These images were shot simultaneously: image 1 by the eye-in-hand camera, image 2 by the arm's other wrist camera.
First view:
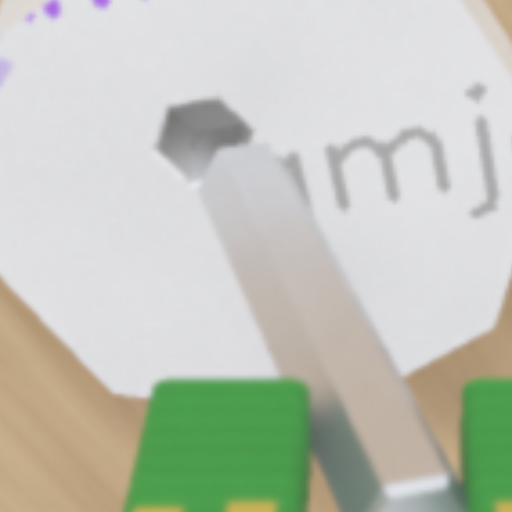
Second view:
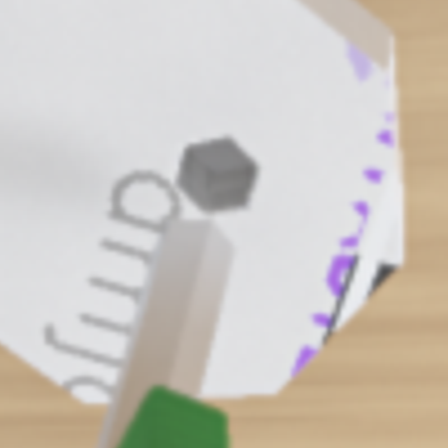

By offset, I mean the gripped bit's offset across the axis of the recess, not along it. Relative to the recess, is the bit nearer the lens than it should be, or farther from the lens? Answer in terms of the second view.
Farther

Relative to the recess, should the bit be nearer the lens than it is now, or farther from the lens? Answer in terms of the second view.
Nearer

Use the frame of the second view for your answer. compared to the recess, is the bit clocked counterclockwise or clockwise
clockwise

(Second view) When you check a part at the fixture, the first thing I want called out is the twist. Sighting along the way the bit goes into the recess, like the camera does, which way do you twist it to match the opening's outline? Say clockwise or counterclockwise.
counterclockwise

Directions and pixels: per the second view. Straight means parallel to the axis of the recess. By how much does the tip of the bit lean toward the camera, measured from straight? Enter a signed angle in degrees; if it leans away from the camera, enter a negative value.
14°

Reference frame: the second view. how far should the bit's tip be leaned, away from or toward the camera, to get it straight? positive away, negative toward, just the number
+14°

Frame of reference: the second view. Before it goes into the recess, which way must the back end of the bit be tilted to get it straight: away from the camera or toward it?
The back end must be tilted 14° toward the camera.
